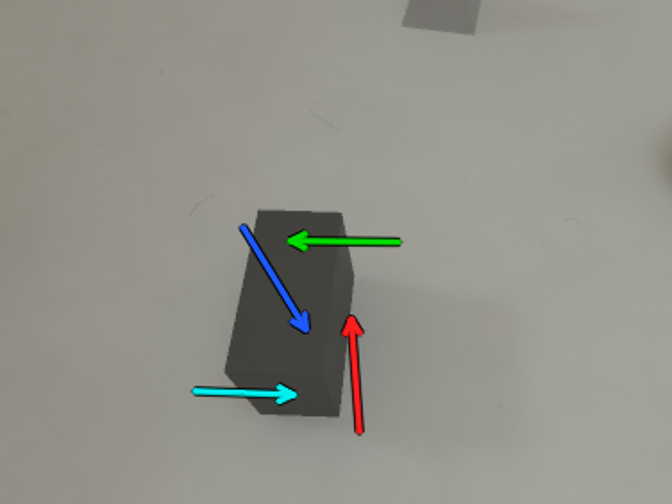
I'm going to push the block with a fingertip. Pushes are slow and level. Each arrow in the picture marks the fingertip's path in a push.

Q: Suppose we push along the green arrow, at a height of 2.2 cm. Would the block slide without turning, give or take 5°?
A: No.
